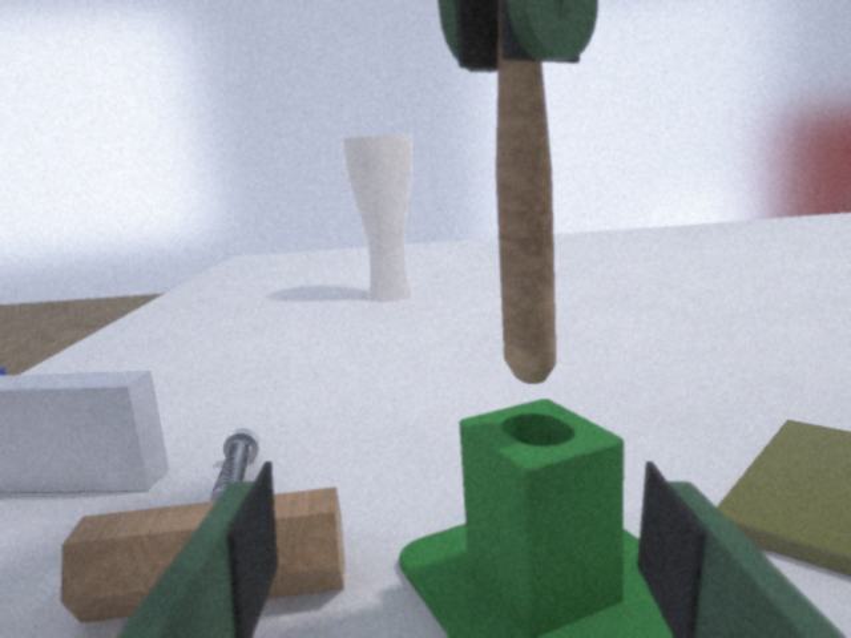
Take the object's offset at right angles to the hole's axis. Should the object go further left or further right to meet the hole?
right
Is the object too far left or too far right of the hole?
left
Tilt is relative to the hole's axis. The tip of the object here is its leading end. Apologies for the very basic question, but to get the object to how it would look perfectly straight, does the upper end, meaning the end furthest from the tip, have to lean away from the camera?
Yes
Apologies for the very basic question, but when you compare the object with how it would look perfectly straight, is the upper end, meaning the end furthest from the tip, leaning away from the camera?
No
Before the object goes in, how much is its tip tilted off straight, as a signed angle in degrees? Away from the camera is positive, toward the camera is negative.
+2°
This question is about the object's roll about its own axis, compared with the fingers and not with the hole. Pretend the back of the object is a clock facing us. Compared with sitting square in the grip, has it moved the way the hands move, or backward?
It has moved the way the hands move, 21°.
